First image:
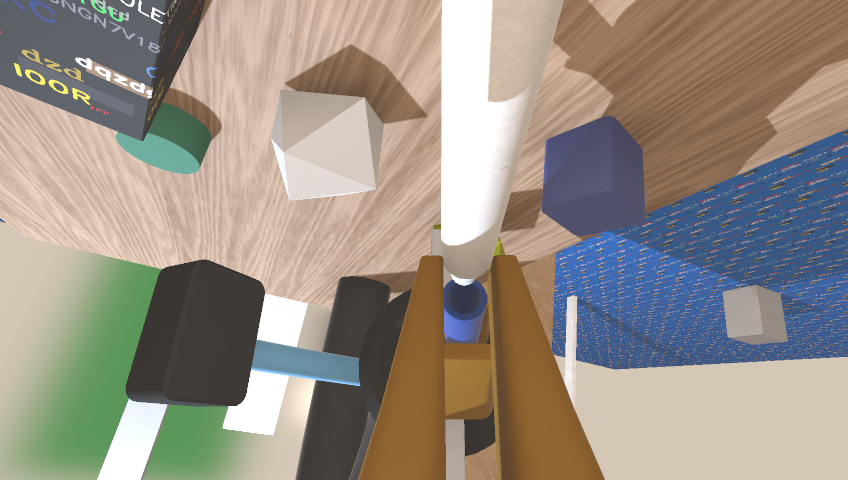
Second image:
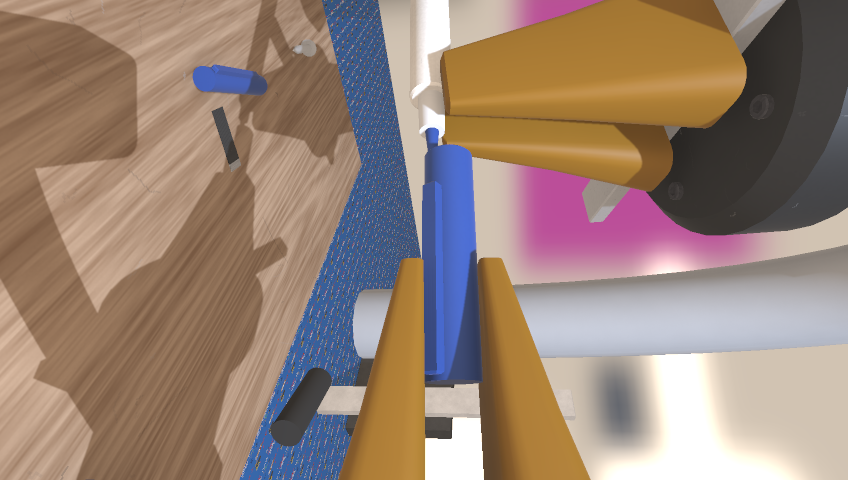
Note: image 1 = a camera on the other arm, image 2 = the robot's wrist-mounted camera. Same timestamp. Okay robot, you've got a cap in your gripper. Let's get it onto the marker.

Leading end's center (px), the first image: [464, 297]
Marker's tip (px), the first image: [462, 282]
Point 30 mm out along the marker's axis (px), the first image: [458, 315]
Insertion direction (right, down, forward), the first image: [-0.02, -0.43, -0.90]
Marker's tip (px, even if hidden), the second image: [432, 154]
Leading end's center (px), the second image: [448, 157]
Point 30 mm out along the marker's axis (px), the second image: [434, 272]
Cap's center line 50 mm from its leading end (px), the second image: [453, 374]
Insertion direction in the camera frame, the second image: [-0.02, -0.91, 0.42]
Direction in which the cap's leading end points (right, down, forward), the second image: [-0.01, -0.92, 0.39]
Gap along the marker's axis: 0.6 mm
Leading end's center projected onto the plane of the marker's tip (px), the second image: [448, 155]
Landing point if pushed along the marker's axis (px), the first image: [464, 296]

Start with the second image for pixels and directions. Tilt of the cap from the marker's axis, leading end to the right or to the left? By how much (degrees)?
Right, 1 deg

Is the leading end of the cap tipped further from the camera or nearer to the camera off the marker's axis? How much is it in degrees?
Nearer, 2 deg

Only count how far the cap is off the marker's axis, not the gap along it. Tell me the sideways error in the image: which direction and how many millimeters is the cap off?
Right, 3.7 mm

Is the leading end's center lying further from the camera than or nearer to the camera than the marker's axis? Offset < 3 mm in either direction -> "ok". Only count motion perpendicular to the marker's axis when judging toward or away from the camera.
ok
